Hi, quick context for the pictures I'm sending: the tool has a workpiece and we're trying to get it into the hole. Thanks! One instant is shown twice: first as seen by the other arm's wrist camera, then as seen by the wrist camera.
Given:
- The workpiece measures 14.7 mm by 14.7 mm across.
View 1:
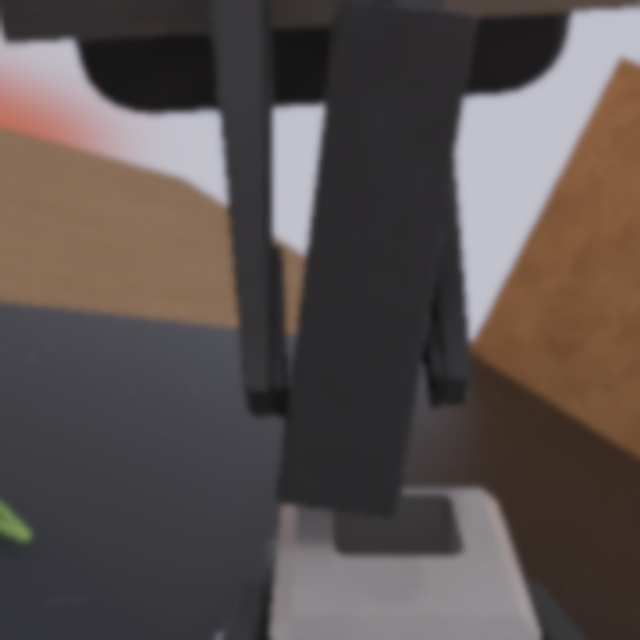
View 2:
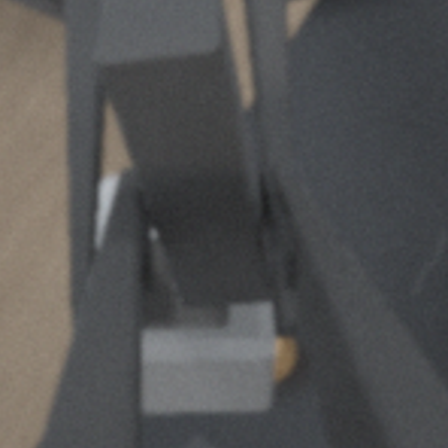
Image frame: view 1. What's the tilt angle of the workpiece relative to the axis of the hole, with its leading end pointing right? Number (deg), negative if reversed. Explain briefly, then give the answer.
Leading end at (336, 483)
50 mm back along its center line: (394, 76)
If it were straight, that would be at (338, 73)
The difference has a component of 56.5 px right
At about 9.03 px/mm, that's 56.5 / 9.03 = 6.3 mm
Its tail end leans asin(6.3 / 50) = 7° that way, so its leading end points left
Answer: -7

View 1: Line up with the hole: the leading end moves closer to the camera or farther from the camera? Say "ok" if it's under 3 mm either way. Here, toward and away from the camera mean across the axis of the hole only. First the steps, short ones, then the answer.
View 1: leading end at (336, 483), hole at (395, 523)
View 2: leading end at (224, 260), hole at (179, 281)
Let g be the gap along the axis, d the offset away from view 1's camera, and s the offset to the right in view 1
s ≈ -7.4 mm
In view 1 it looks 4.6 mm out along the axis: 0.88 g + 0.48 d + 0.02 s = 4.6
In view 2 it looks 2.4 mm out along the axis: 0.47 g - 0.88 d + 0.1 s = 2.4
Solving: g = 5.7 mm, d = -0.5 mm
Answer: ok

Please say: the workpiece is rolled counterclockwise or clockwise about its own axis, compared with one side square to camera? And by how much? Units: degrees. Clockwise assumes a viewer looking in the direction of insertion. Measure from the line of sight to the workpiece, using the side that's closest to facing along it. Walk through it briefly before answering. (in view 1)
Across its leading end, its midline runs from (278, 476) to (395, 490)
Square to the camera, that would run from (278, 474) to (395, 492)
So it's rolled about 3° counterclockwise
Answer: counterclockwise, 3°

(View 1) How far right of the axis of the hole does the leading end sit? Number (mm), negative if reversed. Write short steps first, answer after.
Leading end at (336, 483), hole at (395, 523)
Gap along the axis ≈ 5.6 mm
Pushed straight in, it lands at (336, 524)
Its miss has a component of 58.9 px left
Scale that way ≈ 7.93 px/mm
Offset = 58.9 / 7.93 = 7.4 mm
Answer: -7.4
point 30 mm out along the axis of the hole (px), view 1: (400, 295)
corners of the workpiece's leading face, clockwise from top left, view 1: (281, 451), (392, 464), (398, 519), (274, 504)
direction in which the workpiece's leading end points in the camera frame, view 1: [-0.13, 0.95, 0.27]
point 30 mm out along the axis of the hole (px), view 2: (170, 173)
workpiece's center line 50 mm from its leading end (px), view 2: (169, 52)
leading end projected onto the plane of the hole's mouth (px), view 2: (224, 278)

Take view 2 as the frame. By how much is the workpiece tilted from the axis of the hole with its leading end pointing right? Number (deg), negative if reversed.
7
